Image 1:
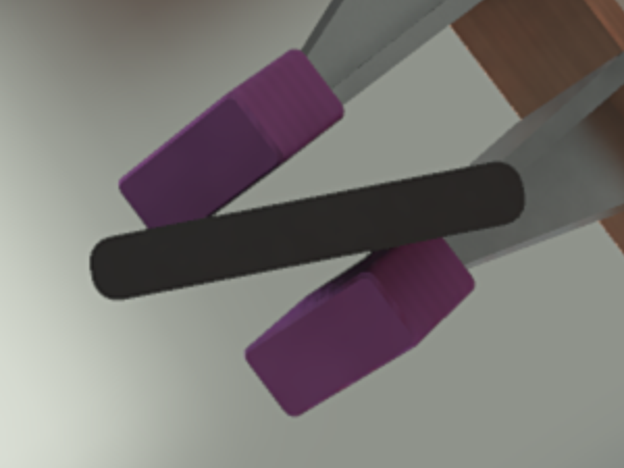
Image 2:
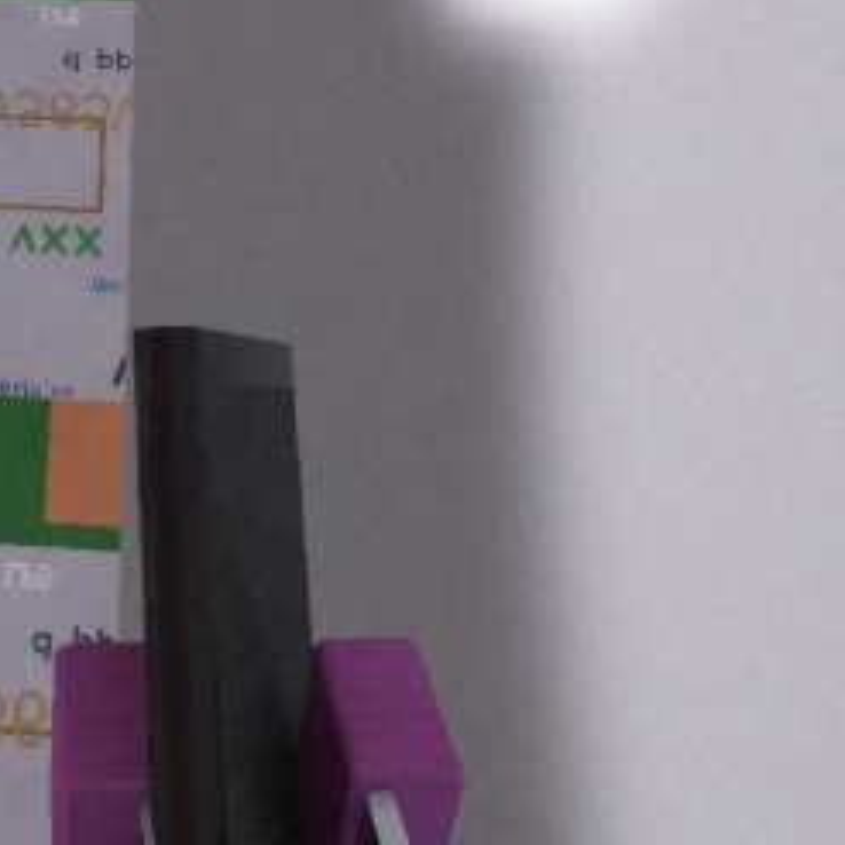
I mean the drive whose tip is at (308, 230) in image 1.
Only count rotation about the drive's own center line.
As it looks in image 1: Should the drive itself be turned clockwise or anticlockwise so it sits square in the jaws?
Anticlockwise

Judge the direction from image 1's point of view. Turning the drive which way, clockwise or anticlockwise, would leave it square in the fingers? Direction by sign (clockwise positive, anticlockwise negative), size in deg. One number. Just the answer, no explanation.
-25.8
